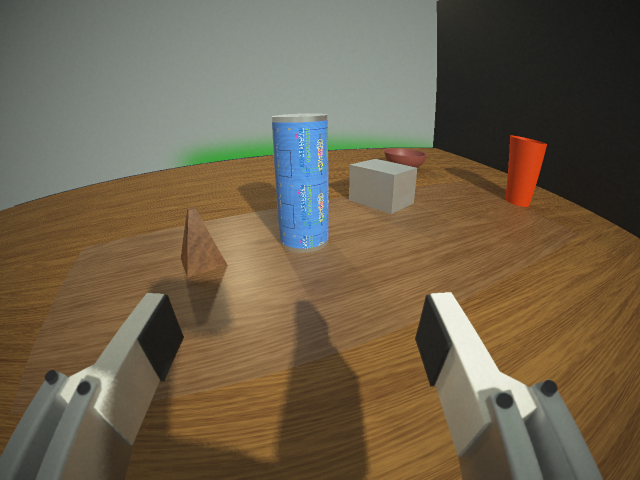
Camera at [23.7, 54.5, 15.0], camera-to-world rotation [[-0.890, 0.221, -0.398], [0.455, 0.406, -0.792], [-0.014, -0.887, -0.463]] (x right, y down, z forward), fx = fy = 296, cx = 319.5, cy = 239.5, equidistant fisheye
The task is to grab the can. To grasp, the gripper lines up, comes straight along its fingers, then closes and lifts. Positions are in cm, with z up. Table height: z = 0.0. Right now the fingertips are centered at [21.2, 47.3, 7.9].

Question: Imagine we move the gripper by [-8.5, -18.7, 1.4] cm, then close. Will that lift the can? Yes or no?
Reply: Yes

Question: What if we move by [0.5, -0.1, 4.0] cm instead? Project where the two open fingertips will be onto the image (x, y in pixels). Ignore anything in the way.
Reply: [132, 222] and [426, 216]

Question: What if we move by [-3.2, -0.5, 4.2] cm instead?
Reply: [237, 188] and [487, 189]

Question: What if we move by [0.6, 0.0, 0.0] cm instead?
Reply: [162, 320] and [407, 323]

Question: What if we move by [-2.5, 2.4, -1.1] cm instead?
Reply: [261, 361] and [498, 346]
